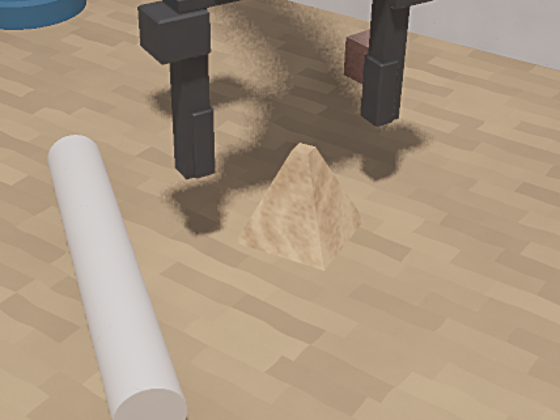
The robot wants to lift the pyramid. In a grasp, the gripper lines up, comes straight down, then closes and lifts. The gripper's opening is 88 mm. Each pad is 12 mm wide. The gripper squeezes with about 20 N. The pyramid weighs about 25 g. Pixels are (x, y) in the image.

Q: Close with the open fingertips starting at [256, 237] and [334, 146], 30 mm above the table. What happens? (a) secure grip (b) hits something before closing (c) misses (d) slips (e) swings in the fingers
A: a
